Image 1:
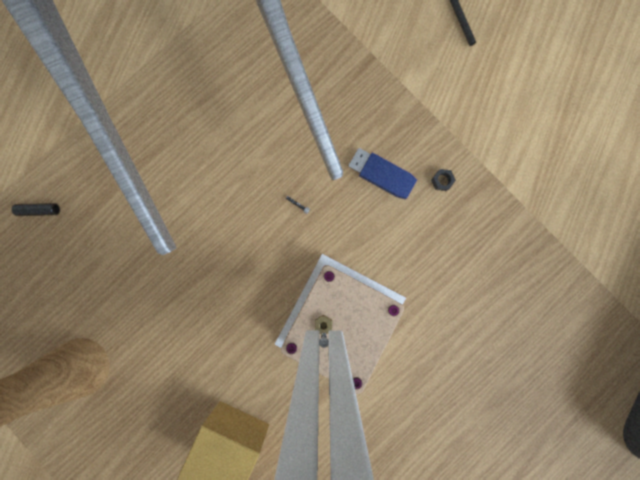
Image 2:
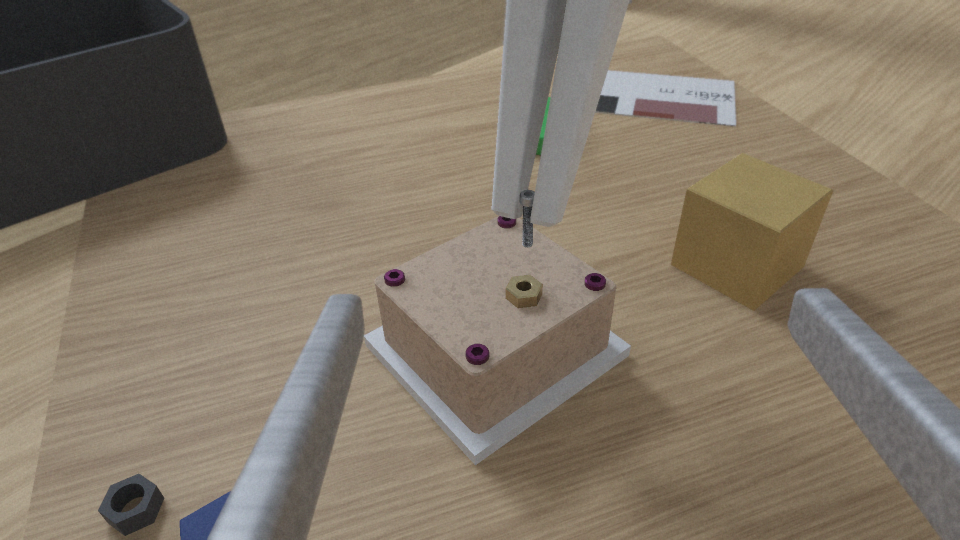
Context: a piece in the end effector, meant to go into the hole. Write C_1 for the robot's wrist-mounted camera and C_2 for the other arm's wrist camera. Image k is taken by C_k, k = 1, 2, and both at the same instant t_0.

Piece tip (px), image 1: (323, 335)
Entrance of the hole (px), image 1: (323, 325)
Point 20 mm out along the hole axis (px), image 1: (323, 333)
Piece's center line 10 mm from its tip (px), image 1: (323, 339)
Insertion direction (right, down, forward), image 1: [0.00, 0.06, 1.00]
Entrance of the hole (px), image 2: (524, 285)
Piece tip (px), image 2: (527, 244)
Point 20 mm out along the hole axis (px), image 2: (525, 231)
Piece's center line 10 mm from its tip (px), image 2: (528, 216)
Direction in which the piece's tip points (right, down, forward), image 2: [0.04, 0.75, 0.66]
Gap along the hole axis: 13 mm
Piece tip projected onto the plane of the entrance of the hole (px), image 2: (526, 280)
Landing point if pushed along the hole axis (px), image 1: (323, 330)
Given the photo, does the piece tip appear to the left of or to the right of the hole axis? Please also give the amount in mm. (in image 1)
0 mm
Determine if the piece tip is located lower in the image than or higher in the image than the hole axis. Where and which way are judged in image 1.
Lower
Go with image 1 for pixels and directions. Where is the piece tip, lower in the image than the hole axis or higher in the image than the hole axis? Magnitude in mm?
2 mm lower
